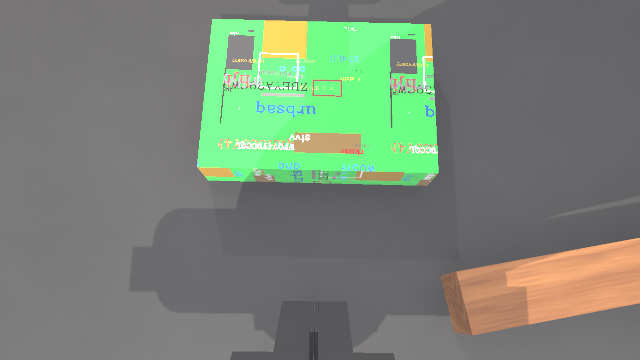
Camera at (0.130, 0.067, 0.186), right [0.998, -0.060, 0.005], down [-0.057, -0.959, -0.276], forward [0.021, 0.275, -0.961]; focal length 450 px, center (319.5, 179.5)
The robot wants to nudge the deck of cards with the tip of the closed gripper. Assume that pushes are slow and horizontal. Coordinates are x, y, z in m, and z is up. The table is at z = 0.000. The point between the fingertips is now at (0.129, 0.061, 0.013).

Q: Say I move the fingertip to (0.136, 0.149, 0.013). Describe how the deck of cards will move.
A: It slides along with almost no turn.
